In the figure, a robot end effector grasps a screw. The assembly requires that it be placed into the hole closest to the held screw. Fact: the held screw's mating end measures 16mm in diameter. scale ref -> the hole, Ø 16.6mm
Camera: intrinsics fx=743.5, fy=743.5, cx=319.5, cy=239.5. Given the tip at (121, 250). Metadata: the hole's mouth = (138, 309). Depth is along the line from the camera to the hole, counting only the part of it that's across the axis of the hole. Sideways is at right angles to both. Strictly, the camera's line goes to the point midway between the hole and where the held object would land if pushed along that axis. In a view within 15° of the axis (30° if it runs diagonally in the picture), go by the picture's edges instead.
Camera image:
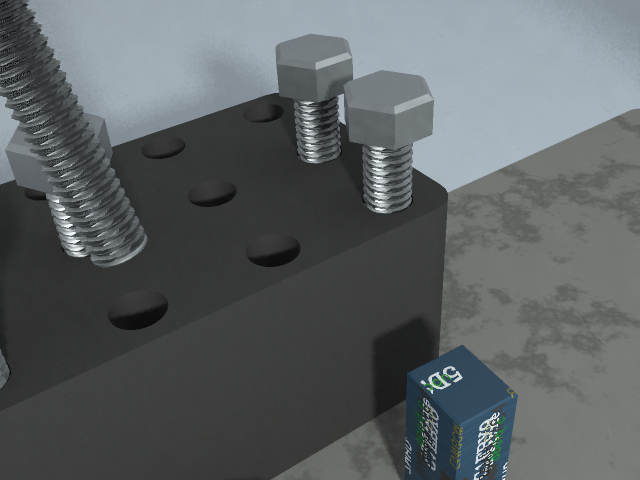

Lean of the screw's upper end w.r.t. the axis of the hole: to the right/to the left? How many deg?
Left, 11°

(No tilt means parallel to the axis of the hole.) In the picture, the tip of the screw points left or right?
right

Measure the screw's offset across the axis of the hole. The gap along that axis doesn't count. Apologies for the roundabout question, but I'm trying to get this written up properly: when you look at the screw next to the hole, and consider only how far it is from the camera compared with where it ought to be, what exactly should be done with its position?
Move it closer to the camera

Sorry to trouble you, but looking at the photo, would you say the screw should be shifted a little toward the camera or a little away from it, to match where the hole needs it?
toward

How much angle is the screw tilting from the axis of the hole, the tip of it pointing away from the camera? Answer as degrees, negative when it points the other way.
-10

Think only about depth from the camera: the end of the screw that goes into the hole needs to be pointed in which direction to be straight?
Away from the camera
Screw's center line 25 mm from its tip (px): (78, 169)
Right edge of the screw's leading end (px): (146, 239)
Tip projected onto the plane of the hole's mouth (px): (135, 305)
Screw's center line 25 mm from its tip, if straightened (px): (99, 169)
